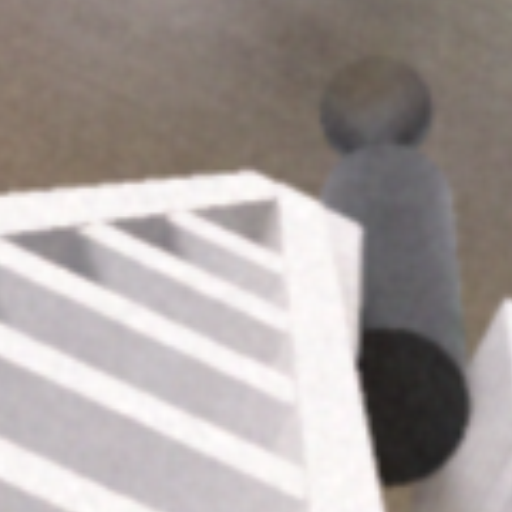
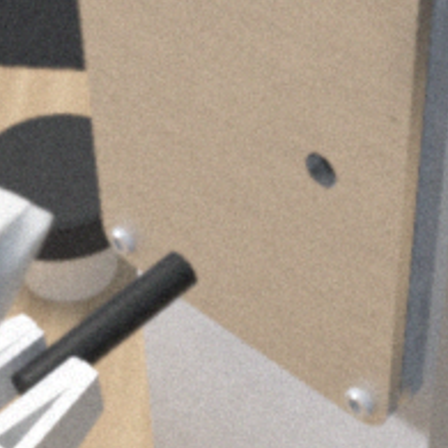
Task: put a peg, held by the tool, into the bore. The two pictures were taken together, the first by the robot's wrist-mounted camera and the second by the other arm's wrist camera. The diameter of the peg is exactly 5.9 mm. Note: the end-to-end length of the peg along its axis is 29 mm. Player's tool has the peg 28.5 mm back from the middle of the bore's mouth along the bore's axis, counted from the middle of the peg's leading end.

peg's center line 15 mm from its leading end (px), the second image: (104,329)
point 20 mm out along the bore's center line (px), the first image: (396,184)
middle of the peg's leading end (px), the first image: (386,207)
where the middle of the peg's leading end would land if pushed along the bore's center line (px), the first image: (359,100)
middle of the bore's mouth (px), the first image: (376,112)
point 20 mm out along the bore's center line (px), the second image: (229,241)
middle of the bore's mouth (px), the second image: (320,170)

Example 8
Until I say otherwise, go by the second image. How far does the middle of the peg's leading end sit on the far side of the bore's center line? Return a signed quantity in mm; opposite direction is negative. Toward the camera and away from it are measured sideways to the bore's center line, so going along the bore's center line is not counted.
0.5
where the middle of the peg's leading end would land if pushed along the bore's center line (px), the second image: (315,166)
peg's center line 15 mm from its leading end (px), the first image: (386,297)
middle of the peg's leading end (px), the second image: (182,268)

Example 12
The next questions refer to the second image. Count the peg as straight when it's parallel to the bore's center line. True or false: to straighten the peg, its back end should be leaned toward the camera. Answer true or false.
true

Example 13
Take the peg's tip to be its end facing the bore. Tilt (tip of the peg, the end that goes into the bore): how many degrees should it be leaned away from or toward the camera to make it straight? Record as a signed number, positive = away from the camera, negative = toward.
4°

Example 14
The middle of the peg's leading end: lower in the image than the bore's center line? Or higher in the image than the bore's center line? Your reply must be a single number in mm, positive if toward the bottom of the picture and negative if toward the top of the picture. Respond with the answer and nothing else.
-1.0

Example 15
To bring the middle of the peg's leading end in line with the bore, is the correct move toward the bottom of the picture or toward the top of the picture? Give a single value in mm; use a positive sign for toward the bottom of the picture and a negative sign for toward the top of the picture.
1.0

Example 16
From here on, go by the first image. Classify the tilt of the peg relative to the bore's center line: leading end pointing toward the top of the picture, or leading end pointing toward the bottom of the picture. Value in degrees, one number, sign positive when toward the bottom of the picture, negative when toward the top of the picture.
-2

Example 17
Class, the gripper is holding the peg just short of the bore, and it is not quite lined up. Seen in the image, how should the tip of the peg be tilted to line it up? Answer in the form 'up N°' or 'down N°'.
down 2°
